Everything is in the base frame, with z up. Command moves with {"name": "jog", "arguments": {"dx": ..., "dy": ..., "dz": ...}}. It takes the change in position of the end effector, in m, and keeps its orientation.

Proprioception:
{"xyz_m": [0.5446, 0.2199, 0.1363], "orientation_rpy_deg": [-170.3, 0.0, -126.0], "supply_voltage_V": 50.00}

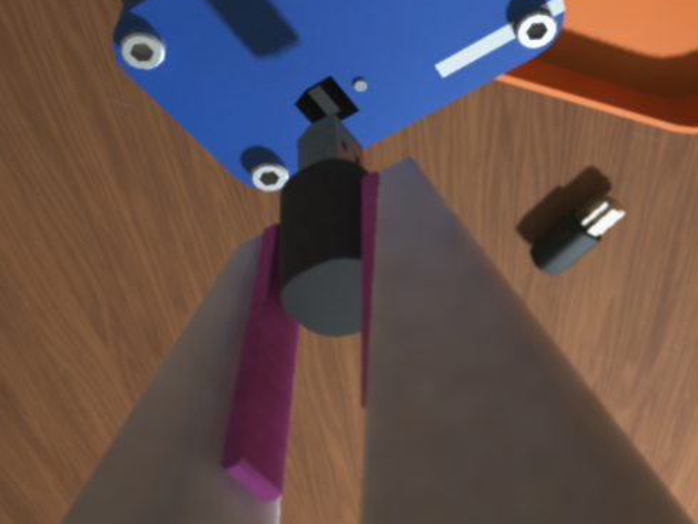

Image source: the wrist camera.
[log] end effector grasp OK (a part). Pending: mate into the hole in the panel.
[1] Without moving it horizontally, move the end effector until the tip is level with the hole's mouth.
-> {"name": "jog", "arguments": {"dx": 0.0000, "dy": 0.0000, "dz": -0.0084}}
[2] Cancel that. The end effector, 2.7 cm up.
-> {"name": "jog", "arguments": {"dx": 0.0000, "dy": 0.0000, "dz": 0.0270}}
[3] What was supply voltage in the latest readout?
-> 50.00 V
